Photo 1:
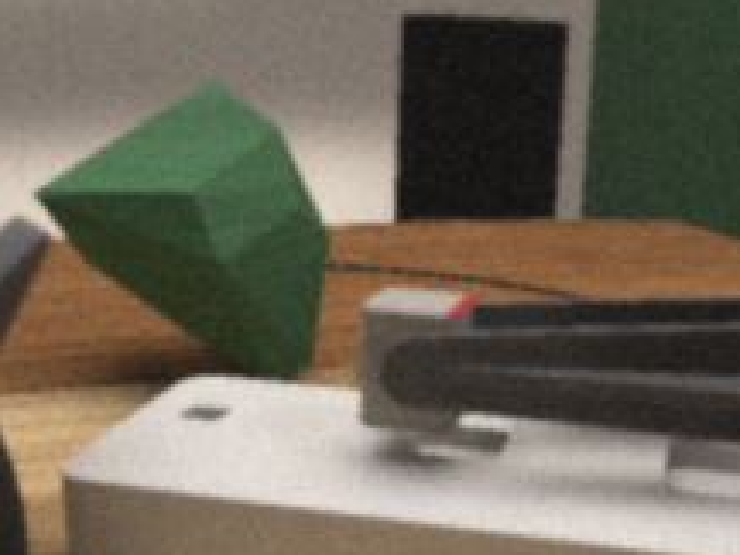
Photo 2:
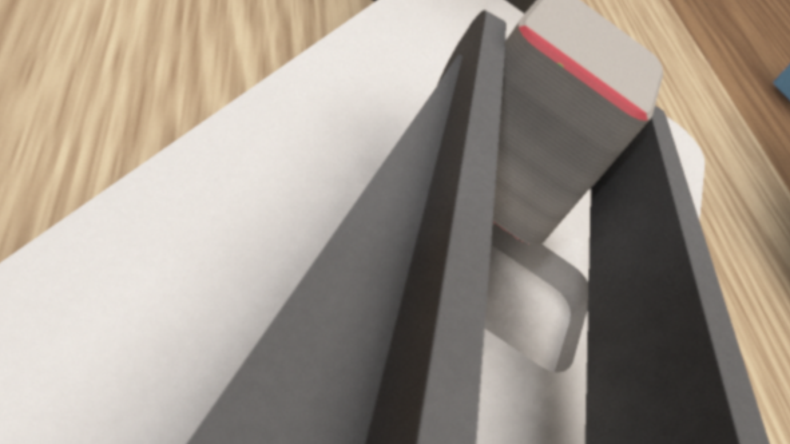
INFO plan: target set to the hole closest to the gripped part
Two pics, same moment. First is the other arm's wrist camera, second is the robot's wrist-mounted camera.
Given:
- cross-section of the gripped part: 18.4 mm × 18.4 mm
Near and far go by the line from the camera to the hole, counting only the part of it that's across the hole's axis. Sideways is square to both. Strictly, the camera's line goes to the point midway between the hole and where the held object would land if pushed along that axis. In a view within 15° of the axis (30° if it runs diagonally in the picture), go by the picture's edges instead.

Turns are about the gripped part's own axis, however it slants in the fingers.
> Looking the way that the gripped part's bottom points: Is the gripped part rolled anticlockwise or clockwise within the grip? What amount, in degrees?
15° clockwise
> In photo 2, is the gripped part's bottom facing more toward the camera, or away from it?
away
